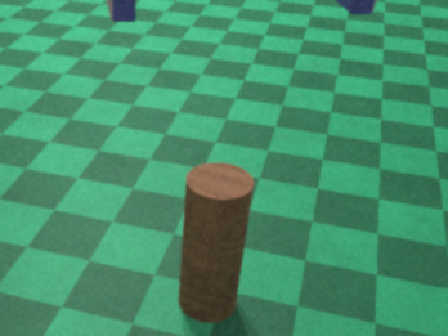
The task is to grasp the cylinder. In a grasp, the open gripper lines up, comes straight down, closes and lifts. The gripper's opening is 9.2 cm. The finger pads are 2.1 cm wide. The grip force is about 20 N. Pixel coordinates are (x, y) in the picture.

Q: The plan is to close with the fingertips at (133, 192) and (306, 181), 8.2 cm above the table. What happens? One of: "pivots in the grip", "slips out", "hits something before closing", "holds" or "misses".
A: holds
